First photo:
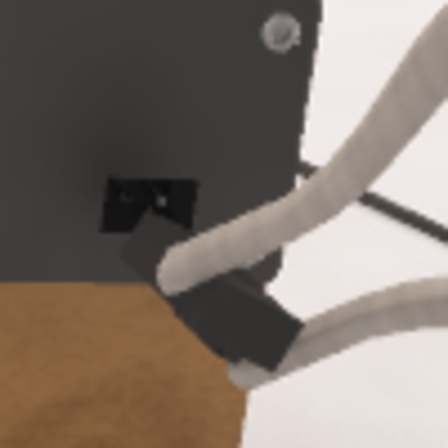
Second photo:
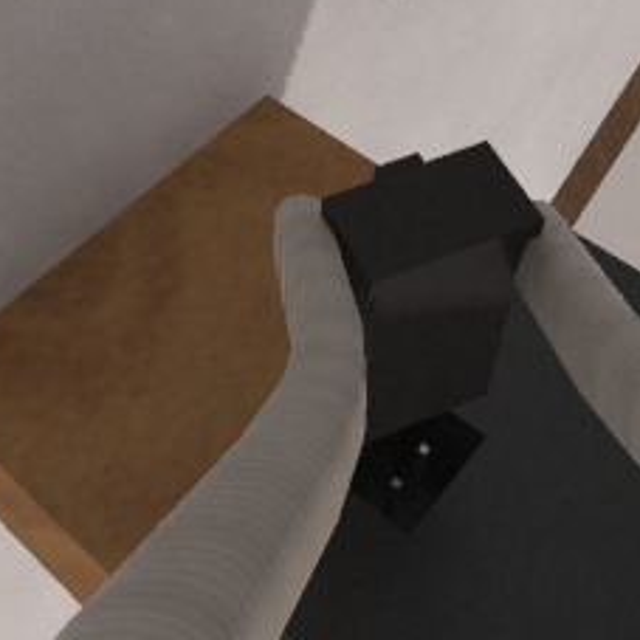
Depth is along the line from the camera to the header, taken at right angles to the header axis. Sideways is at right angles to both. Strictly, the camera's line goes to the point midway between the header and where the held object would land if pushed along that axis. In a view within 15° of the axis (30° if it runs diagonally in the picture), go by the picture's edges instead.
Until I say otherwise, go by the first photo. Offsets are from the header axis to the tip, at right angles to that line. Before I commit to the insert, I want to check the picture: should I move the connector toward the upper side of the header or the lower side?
Move it toward the upper side in the picture.
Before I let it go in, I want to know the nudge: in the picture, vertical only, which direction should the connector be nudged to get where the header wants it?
Up
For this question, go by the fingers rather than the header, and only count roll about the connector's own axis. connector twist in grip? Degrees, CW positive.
-21°
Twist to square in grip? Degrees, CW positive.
+21°
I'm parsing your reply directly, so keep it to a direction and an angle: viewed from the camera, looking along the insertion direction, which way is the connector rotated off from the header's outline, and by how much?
clockwise 26°
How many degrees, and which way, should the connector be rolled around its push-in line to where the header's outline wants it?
26° counterclockwise.
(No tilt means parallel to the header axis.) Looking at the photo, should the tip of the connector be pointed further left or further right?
It should be pointed further right.
